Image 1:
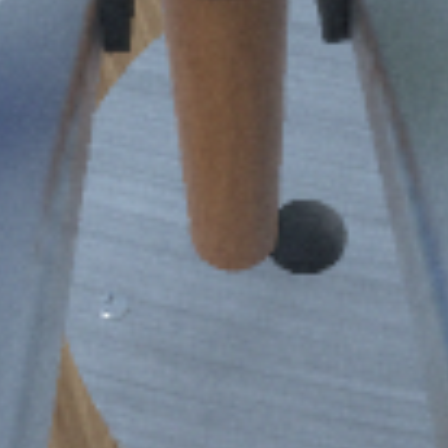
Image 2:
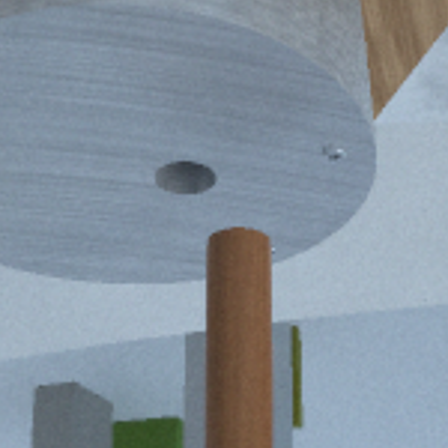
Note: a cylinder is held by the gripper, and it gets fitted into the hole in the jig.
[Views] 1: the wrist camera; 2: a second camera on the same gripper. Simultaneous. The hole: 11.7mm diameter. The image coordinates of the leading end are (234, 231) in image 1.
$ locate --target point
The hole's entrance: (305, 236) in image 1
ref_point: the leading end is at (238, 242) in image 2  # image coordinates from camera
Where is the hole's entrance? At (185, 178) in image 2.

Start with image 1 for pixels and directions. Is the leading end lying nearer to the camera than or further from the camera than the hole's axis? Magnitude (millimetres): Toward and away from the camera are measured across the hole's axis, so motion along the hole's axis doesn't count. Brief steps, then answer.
Image 1: leading end at (234, 231), hole at (305, 236)
Image 2: leading end at (238, 242), hole at (185, 178)
Let g be the gap along the axis, d the offset away from image 1's camera, and s the offset to the right in image 1
s ≈ -9.5 mm
In image 1 it looks -0.2 mm out along the axis: 0.37 g + 0.93 d + 0.07 s = -0.2
In image 2 it looks 10.8 mm out along the axis: 0.84 g + 0.54 d = 10.8
Solving: g = 16.8 mm, d = -6.2 mm
Final answer: 6.2 mm nearer
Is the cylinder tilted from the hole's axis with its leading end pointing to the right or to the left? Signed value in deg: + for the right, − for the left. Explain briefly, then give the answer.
Leading end at (234, 231)
50 mm back along its center line: (225, 24)
If it were straight, that would be at (225, 24)
The difference has a component of 0.0 px to the left
At about 11.24 px/mm, that's 0.0 / 11.24 = 0.0 mm
Its tail end leans asin(0.0 / 50) = 0° that way
Final answer: 0
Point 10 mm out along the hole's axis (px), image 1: (308, 209)
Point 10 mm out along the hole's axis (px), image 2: (183, 224)
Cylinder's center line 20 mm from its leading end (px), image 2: (238, 350)
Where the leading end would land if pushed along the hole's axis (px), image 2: (238, 163)
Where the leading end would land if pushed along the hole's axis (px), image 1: (235, 274)
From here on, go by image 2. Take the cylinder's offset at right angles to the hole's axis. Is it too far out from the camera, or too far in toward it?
Too far in toward the camera, 5.6 mm.
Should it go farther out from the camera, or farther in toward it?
Farther out from the camera, 5.6 mm.
